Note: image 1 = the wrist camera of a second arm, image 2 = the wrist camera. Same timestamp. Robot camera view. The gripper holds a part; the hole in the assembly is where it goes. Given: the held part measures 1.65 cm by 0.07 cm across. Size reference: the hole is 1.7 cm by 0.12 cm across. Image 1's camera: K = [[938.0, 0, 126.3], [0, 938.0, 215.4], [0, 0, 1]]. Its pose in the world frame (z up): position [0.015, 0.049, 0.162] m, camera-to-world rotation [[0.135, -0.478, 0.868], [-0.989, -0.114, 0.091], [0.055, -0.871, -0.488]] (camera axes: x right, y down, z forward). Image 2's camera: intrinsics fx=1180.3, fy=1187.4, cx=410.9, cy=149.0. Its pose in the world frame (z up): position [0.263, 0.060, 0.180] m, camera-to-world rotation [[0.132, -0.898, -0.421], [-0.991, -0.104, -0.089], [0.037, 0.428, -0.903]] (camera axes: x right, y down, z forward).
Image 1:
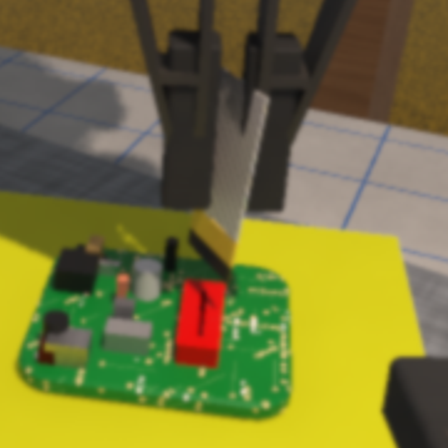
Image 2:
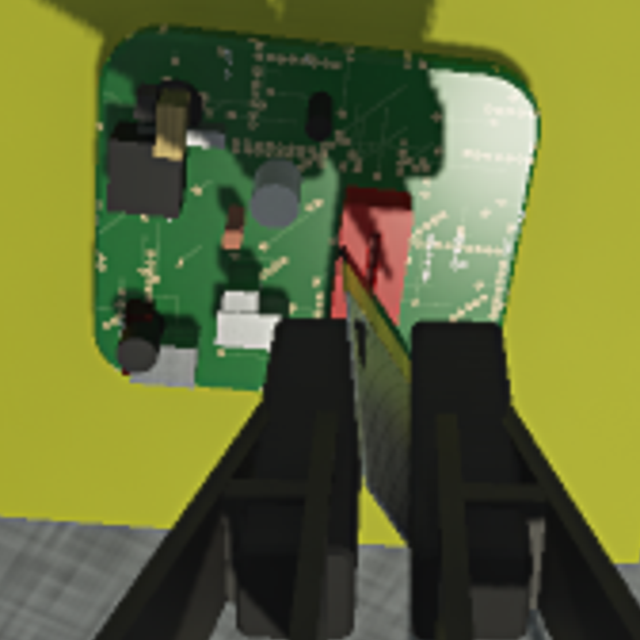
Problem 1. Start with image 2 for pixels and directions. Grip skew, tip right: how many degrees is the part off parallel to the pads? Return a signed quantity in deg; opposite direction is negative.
-6
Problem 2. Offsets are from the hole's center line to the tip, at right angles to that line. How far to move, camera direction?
5.0 mm away from the camera.
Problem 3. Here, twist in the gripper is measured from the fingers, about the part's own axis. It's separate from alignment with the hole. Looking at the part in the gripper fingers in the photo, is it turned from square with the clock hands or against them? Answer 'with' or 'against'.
against
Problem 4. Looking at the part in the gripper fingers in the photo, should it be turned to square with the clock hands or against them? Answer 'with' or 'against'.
with
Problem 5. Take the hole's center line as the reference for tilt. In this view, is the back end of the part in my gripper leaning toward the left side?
No
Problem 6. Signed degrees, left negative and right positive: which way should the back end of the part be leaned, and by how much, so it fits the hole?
-4°
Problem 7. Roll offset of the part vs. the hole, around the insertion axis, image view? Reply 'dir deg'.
ccw 35
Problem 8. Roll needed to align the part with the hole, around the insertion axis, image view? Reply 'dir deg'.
cw 35
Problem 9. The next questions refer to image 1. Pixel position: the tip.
(207, 262)
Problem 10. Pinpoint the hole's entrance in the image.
(201, 312)
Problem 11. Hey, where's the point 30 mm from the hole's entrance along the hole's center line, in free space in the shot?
(216, 187)
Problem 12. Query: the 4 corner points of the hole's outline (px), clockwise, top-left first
(201, 289), (207, 290), (202, 335), (196, 335)
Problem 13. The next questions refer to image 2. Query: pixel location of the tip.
(374, 296)
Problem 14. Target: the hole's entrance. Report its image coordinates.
(368, 290)
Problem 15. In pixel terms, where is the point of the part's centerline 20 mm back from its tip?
(388, 398)
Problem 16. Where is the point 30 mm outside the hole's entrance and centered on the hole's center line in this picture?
(369, 439)
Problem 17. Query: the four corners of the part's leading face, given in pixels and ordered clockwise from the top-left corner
(339, 246), (344, 244), (407, 343), (402, 346)
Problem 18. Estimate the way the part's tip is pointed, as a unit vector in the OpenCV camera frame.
[-0.10, -0.43, 0.90]
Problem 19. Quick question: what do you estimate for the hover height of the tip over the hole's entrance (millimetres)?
9.4
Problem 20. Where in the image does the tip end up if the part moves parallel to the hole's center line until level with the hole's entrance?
(373, 256)
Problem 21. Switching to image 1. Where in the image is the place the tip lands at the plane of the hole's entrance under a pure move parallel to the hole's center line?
(203, 298)
